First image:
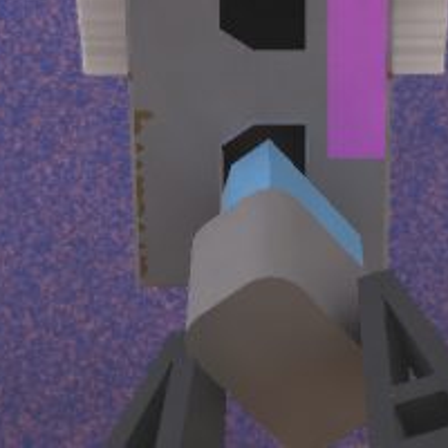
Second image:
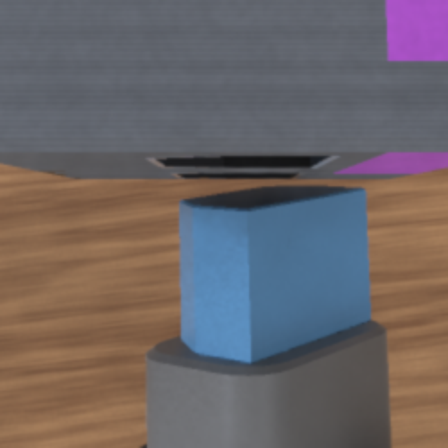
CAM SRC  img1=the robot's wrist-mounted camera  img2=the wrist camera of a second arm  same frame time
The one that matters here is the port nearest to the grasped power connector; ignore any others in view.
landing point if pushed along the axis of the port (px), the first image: (284,201)
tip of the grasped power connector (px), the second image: (266,195)
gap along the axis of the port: 2.1 mm
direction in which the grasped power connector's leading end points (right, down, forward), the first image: [-0.03, -0.36, 0.93]

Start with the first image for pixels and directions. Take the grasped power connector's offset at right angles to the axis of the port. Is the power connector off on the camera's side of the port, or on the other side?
the other side

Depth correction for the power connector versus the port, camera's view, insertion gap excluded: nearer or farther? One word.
nearer
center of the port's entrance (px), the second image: (237,175)
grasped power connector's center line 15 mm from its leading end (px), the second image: (270,333)
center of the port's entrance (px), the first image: (264,193)

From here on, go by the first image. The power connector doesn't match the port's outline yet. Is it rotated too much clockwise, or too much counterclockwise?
It's rotated too much counterclockwise.

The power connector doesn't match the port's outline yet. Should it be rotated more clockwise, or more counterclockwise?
It should be rotated more clockwise.
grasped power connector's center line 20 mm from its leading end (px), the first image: (287,291)
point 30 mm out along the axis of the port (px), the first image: (259,297)
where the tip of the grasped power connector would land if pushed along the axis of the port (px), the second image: (266,176)

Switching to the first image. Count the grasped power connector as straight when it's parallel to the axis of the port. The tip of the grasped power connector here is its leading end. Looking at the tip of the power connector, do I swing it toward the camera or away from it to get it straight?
Away

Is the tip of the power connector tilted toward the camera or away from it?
toward

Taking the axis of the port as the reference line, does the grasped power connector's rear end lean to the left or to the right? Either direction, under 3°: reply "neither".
neither

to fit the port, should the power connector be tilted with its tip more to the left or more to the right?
right
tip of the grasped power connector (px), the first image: (284,208)

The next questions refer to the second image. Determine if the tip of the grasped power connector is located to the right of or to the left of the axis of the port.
right

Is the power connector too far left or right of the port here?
right

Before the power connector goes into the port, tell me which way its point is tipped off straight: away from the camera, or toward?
Toward
